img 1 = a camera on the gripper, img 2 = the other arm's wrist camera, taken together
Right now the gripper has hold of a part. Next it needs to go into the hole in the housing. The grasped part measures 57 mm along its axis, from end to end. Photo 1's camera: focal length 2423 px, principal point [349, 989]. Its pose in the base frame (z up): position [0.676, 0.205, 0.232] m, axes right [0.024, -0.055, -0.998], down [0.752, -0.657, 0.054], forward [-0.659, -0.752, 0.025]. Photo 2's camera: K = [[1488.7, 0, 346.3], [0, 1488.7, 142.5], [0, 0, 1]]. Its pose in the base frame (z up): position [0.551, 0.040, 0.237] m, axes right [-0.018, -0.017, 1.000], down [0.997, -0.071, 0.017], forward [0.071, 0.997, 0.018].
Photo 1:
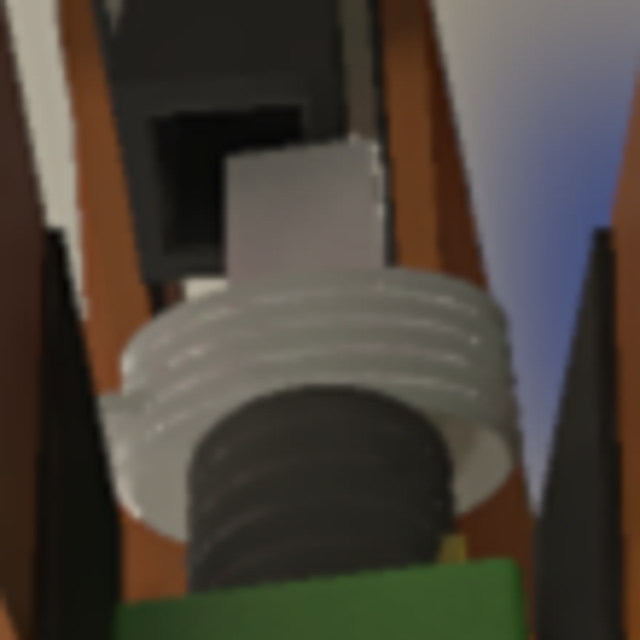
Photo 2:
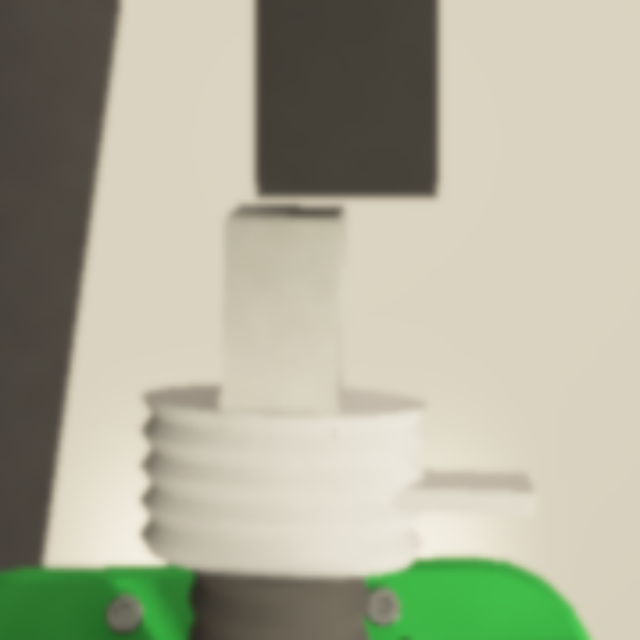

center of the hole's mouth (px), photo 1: [234, 180]
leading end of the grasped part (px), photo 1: [309, 209]
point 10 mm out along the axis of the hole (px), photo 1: [229, 288]
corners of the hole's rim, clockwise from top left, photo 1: [151, 117], [301, 106], [314, 241], [170, 250]
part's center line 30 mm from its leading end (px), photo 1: [323, 576]
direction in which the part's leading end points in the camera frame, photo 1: [-0.03, -0.75, 0.66]
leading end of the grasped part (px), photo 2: [288, 210]
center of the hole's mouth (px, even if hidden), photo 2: [346, 188]
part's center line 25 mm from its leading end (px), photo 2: [279, 583]
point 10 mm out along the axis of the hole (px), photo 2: [346, 337]
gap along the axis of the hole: 1 mm
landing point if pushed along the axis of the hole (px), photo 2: [288, 190]
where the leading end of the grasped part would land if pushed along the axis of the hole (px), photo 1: [309, 195]
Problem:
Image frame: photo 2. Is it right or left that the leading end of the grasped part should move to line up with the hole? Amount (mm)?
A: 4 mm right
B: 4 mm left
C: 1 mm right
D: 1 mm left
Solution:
A
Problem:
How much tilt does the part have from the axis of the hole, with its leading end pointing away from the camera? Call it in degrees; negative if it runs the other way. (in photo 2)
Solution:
-0.2
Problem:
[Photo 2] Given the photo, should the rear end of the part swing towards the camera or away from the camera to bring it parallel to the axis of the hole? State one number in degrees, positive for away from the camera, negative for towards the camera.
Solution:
-0.2
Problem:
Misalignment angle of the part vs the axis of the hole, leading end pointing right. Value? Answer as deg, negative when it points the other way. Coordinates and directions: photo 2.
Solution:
1.4
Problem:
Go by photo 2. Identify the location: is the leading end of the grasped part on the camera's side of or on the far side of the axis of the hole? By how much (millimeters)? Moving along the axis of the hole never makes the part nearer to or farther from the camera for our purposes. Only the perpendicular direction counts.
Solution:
camera's side, 1 mm
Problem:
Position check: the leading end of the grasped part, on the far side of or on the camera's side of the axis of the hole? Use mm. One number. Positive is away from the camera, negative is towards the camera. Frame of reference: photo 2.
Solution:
-1
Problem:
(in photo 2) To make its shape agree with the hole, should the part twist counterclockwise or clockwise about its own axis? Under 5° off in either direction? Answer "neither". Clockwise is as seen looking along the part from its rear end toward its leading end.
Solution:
neither
